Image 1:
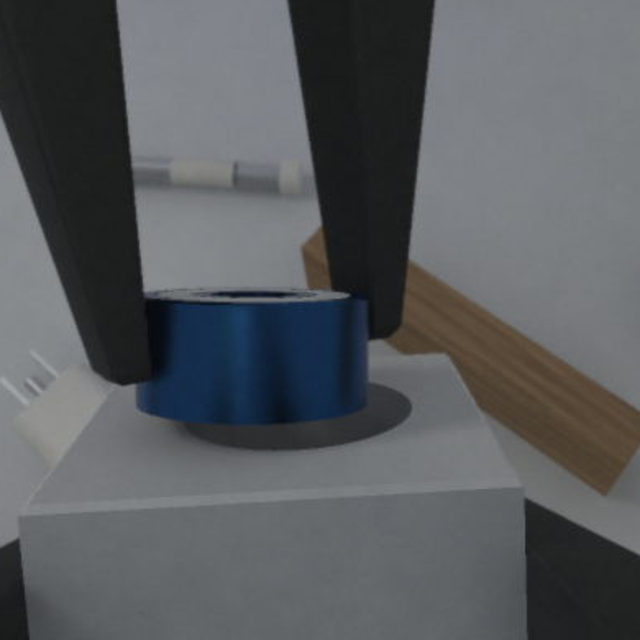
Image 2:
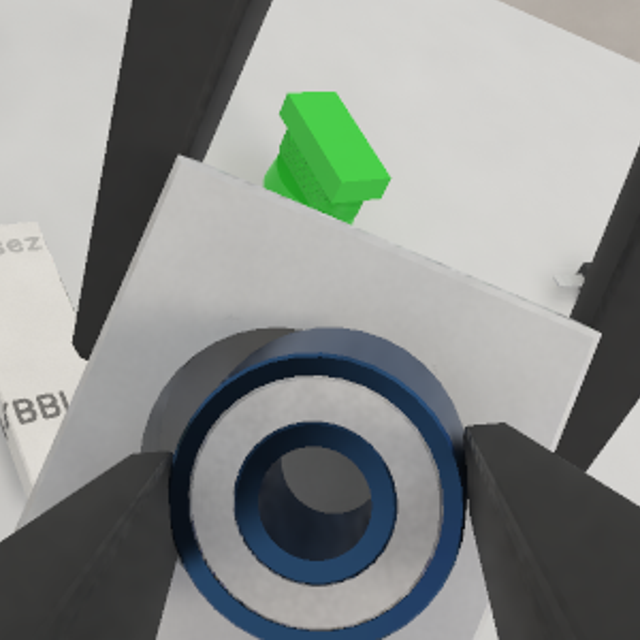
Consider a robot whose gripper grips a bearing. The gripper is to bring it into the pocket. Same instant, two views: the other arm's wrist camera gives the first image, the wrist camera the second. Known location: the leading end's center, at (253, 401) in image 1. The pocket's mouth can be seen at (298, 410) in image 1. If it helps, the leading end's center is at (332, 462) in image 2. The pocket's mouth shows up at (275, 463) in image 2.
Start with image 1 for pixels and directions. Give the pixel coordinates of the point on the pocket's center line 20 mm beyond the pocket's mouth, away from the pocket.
(289, 238)
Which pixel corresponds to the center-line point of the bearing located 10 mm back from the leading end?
(253, 311)
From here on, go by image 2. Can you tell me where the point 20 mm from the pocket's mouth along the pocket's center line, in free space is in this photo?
(257, 515)
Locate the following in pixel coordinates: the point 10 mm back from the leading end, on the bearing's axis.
(317, 496)
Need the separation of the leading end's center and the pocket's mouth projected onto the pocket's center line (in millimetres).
2.2 mm
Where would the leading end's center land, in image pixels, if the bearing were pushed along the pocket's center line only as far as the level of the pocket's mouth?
(333, 457)
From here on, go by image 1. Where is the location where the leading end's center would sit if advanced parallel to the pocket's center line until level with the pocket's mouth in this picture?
(254, 419)
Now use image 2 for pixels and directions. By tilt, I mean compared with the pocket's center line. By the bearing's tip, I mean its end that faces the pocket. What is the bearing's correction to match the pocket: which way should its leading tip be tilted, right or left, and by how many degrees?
Left, 6 degrees
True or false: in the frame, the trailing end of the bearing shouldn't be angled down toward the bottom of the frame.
True
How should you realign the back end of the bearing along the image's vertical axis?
Tilt it up
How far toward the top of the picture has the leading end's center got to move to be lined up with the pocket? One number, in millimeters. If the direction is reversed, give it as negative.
-0.6
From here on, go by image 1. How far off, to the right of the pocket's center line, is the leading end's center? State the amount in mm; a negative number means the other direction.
-5.1
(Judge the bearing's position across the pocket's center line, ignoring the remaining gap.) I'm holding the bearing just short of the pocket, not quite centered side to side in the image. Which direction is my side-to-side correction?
Rightward.
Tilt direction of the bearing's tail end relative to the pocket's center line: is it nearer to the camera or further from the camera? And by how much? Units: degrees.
further, 7 degrees
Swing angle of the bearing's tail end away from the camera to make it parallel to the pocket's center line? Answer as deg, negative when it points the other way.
-7
